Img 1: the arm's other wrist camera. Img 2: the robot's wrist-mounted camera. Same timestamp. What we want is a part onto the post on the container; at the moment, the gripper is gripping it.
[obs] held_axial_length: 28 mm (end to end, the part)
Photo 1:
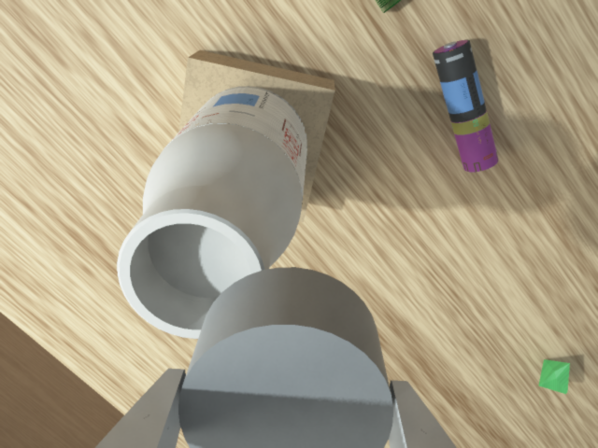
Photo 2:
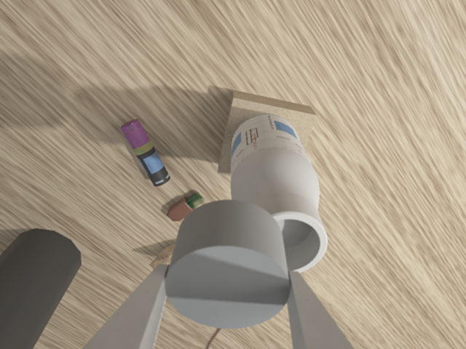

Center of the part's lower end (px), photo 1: (289, 346)
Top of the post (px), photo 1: (190, 279)
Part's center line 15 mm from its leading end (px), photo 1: (287, 381)
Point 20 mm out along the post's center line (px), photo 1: (173, 319)
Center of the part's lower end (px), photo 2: (230, 241)
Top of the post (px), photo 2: (286, 246)
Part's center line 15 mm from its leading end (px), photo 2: (228, 266)
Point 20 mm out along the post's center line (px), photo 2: (292, 275)
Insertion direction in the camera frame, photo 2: [0.00, -0.48, 0.88]
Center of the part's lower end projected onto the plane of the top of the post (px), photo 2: (230, 225)
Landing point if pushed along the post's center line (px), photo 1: (291, 320)
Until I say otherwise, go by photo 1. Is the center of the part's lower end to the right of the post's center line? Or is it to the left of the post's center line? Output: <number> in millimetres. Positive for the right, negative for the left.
30.9
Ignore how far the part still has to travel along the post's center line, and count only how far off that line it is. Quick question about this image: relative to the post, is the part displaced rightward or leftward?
It's displaced rightward.
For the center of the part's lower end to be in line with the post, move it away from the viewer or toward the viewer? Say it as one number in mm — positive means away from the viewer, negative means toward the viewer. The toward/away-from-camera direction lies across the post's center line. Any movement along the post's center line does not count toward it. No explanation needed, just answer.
-5.9
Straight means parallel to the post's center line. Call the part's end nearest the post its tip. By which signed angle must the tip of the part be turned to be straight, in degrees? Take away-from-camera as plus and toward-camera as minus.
-3.6°
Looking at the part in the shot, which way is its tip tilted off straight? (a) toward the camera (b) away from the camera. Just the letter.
b
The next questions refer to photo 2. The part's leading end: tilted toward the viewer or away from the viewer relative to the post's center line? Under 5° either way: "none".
none
